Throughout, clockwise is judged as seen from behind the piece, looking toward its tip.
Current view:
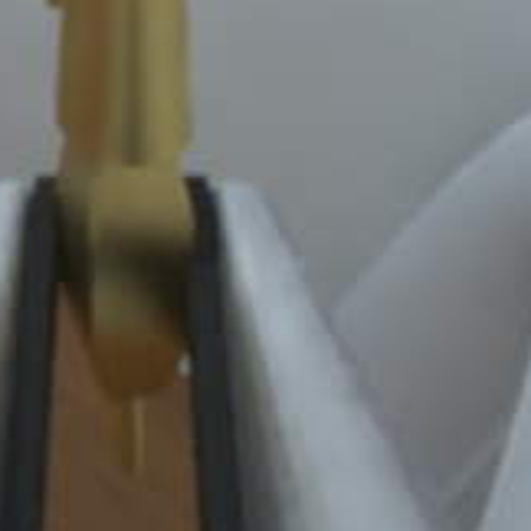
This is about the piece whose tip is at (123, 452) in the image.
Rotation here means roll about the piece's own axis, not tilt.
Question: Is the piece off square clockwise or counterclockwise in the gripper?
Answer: Counterclockwise
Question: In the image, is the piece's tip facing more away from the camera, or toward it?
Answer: Away
